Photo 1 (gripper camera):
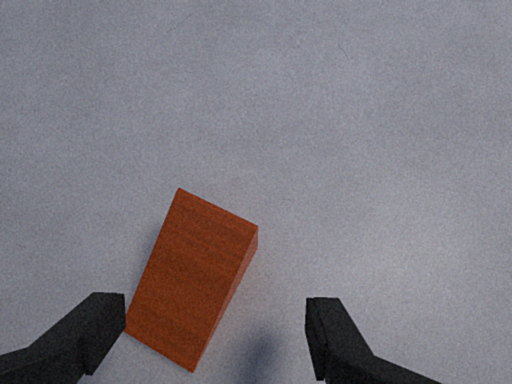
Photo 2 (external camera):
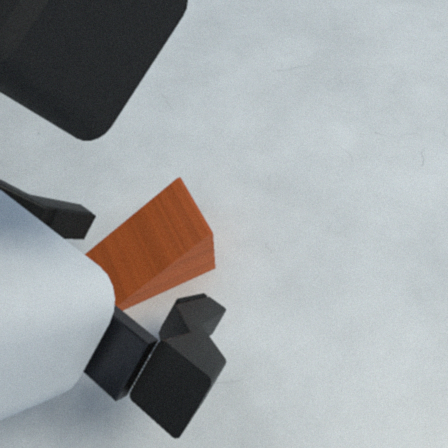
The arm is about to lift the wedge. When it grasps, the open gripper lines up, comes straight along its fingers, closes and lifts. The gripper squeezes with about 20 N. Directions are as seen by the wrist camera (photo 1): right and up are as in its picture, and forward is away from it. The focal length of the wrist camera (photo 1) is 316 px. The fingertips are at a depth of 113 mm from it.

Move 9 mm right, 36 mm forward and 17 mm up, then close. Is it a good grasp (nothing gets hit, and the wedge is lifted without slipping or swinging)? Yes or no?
No

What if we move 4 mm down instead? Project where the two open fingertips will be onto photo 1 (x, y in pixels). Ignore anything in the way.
(126, 320) and (305, 324)
